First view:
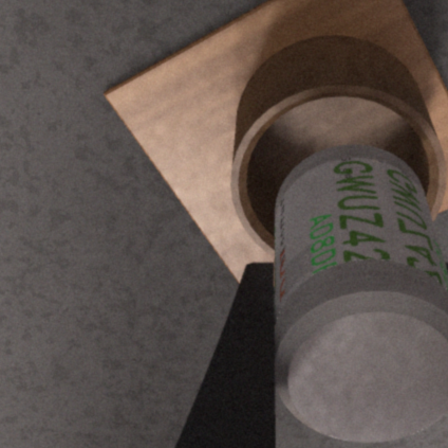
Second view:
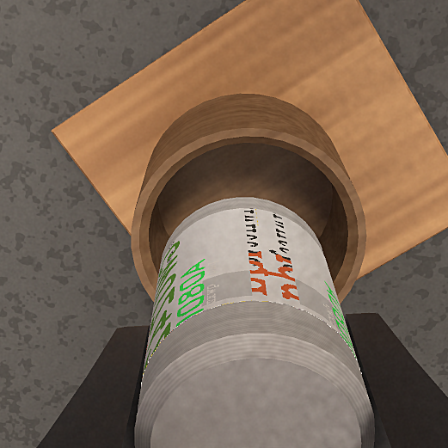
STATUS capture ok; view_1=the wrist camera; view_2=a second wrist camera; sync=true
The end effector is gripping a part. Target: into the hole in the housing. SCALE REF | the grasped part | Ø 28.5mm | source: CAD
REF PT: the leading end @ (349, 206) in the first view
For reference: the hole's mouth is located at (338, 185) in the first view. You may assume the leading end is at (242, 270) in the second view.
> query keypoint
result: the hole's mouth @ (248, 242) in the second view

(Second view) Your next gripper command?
It's lined up and straight, so slide it straight in.
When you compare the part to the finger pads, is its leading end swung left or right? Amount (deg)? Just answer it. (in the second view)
left, 1 degree
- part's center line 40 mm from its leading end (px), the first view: (368, 341)
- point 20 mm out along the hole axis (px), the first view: (345, 239)
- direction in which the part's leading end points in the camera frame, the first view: [0.01, -0.50, 0.86]
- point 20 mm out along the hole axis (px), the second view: (252, 291)
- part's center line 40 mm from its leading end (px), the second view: (252, 405)
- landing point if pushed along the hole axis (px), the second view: (241, 247)
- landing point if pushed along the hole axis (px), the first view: (345, 181)
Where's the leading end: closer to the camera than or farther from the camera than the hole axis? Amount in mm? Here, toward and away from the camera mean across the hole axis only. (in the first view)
closer, 1 mm
